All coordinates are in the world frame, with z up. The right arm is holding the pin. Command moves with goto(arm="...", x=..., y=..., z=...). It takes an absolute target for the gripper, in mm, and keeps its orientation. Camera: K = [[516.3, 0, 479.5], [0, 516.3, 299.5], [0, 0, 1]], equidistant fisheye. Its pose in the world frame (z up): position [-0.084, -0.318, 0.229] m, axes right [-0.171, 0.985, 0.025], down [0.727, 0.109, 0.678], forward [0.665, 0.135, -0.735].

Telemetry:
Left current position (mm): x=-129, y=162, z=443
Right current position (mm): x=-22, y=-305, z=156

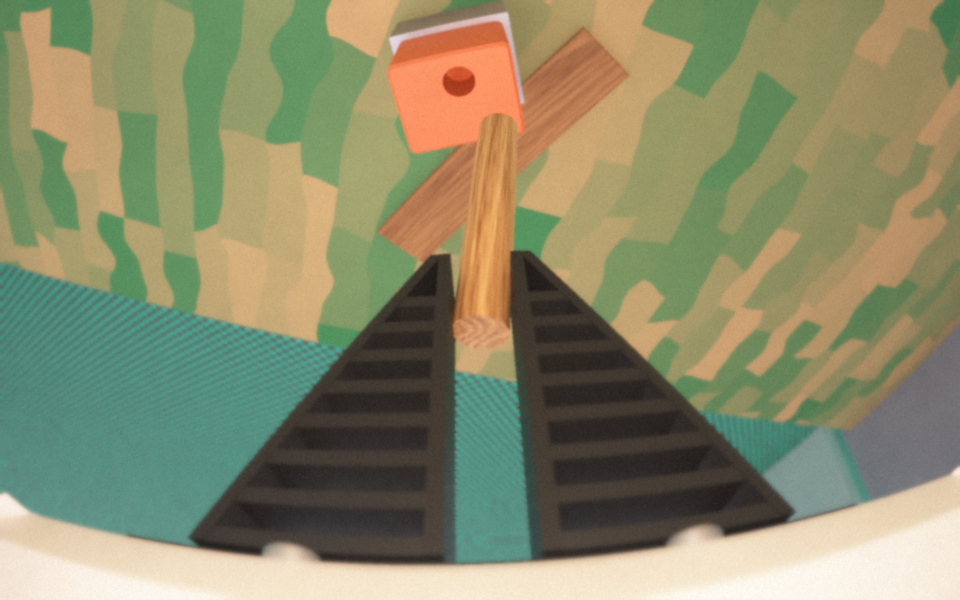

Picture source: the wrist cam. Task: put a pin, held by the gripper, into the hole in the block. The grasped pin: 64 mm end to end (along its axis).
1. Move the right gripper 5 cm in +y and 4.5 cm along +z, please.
goto(arm="right", x=-22, y=-255, z=201)
